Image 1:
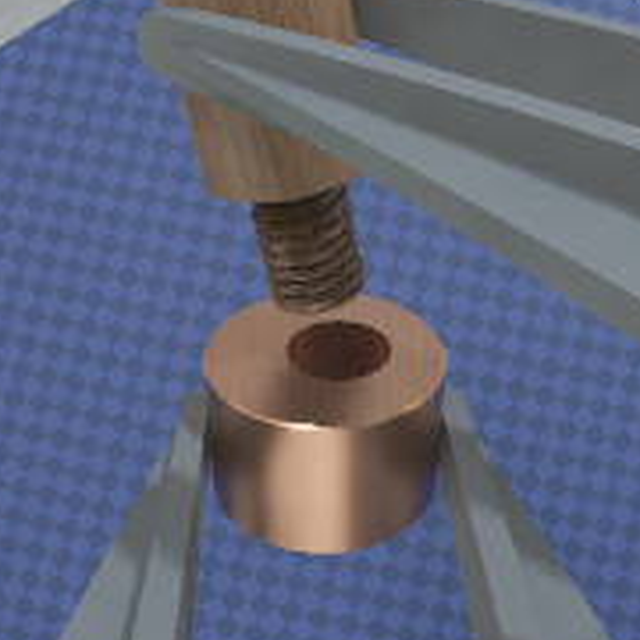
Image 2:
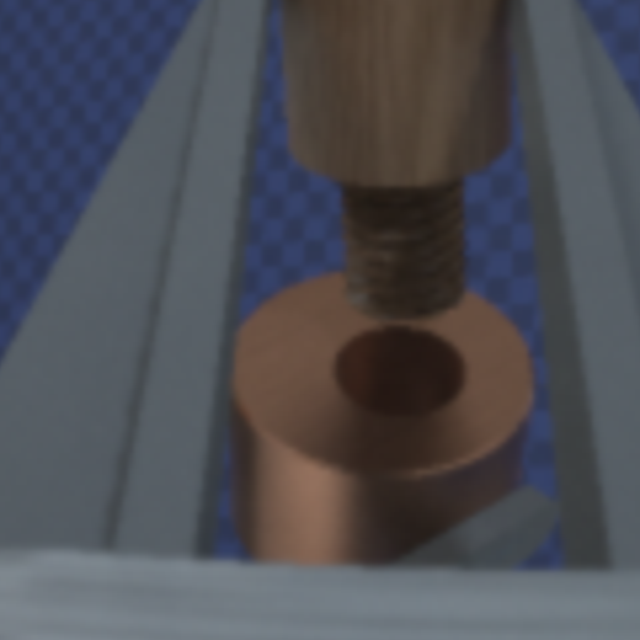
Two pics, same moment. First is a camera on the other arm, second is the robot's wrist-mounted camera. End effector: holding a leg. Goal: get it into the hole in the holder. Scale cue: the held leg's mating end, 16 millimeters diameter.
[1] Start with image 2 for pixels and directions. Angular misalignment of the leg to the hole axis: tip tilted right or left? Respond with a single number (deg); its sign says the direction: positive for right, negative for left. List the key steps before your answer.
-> Tip at (406, 294)
30 mm back along its center line: (397, 79)
If it were straight, that would be at (420, 101)
The difference has a component of 24.1 px left
At about 8.38 px/mm, that's 24.1 / 8.38 = 2.9 mm
Its tail end leans asin(2.9 / 30) = 6° that way, so its tip points right
Answer: 6
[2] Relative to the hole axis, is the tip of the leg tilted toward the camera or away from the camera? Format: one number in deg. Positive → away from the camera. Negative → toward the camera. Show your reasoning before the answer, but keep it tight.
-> Tip at (406, 294)
30 mm back along its center line: (397, 79)
If it were straight, that would be at (420, 101)
The difference has a component of 24.1 px away from the camera
At about 4.63 px/mm, that's 24.1 / 4.63 = 5.2 mm
Its tail end leans asin(5.2 / 30) = 10° that way, so its tip points toward the camera
Answer: -10
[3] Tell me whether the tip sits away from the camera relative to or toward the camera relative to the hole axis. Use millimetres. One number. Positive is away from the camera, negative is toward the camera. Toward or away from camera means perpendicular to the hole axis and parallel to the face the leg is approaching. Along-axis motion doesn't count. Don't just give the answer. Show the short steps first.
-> Image 2: tip at (406, 294), hole at (400, 370)
Image 1: tip at (319, 292), hole at (339, 349)
Let g be the gap along the axis, d the offset away from image 2's camera, and s the offset to the right in image 2
s ≈ 0.0 mm
In image 2 it looks 9.7 mm out along the axis: 0.73 g + 0.68 d = 9.7
In image 1 it looks -3.3 mm across the axis (right is positive): -0.68 d + 0.73 s = -3.3
Solving: g = 8.8 mm, d = 4.9 mm
Answer: 4.9
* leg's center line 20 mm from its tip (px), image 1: (294, 179)
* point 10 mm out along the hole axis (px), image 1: (339, 297)
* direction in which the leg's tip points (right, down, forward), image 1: [0.20, 0.84, 0.50]
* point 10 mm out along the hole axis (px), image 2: (404, 312)
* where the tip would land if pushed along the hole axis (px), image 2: (402, 345)
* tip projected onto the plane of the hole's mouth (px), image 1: (319, 337)
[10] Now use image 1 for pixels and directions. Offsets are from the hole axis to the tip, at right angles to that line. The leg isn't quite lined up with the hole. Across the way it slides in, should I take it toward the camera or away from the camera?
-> toward
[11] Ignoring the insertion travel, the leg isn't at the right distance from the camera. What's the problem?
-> It's too far from the camera.
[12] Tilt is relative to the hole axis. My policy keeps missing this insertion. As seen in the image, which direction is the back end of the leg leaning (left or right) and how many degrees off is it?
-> Left, 11 degrees
